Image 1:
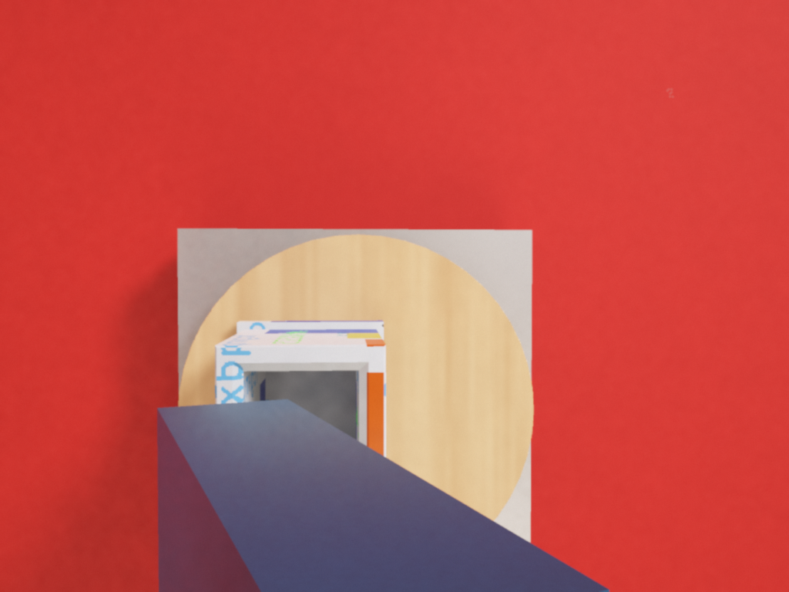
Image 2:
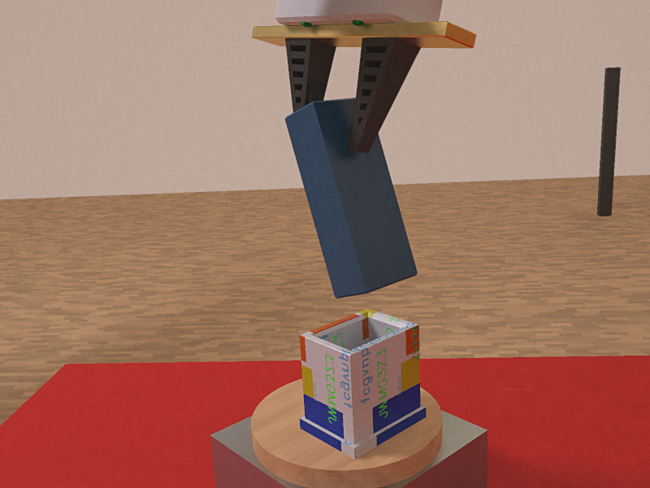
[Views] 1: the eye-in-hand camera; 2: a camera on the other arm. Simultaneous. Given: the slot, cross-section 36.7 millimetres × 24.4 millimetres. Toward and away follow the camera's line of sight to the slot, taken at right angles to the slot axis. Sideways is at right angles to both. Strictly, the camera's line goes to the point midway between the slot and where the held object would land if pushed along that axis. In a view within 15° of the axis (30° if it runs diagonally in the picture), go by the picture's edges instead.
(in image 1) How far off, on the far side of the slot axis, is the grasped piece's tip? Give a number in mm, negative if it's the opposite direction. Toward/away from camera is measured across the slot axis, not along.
5.2

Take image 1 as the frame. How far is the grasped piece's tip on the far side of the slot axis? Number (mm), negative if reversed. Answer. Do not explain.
5.2

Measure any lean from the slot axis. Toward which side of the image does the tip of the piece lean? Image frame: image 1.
Left

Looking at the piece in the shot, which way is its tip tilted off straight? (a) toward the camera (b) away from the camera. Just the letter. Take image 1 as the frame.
b

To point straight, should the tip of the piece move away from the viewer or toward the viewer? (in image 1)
toward

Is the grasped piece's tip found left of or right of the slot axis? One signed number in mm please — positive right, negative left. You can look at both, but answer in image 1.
-10.8
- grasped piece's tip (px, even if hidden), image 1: (224, 501)
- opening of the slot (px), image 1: (301, 459)
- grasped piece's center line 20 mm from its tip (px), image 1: (248, 539)
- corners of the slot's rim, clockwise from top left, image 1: (242, 372), (359, 371), (359, 544), (243, 547)
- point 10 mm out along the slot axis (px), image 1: (298, 472)
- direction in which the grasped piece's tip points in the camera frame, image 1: [-0.39, -0.02, 0.92]
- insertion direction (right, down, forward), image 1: [-0.07, -0.03, 1.00]
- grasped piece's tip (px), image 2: (377, 286)
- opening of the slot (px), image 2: (359, 329)
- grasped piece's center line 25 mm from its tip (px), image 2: (362, 235)
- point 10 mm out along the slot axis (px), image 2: (358, 310)
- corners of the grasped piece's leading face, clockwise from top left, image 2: (337, 298), (386, 281), (415, 275), (367, 293)
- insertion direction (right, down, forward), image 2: [0.05, 0.97, 0.25]
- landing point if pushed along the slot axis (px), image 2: (378, 335)
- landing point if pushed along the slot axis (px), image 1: (243, 464)

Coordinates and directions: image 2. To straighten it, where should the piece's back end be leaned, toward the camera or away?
It should be leaned toward the camera.

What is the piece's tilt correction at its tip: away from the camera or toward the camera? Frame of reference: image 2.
The tip needs 14° away from the camera.
